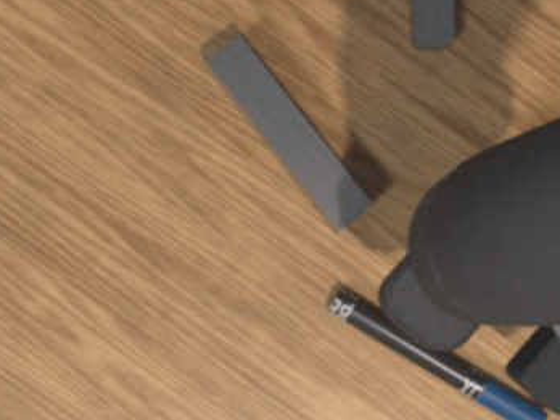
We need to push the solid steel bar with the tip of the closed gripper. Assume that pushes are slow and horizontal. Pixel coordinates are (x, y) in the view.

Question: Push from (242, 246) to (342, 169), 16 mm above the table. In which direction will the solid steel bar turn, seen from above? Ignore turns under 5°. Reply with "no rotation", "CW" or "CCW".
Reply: CCW
